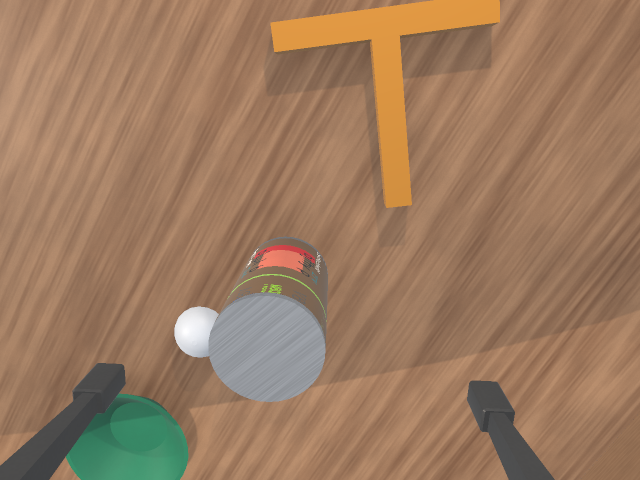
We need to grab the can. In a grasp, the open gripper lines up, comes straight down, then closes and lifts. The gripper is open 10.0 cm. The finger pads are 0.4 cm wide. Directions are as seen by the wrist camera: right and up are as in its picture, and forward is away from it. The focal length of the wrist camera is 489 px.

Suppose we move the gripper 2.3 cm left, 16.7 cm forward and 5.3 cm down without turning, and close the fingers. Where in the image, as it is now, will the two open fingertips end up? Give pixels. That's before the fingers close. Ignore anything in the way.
(193, 385) and (350, 393)

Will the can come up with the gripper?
No.

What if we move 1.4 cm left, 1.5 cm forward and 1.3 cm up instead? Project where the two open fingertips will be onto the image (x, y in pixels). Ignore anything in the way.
(99, 320) and (408, 334)
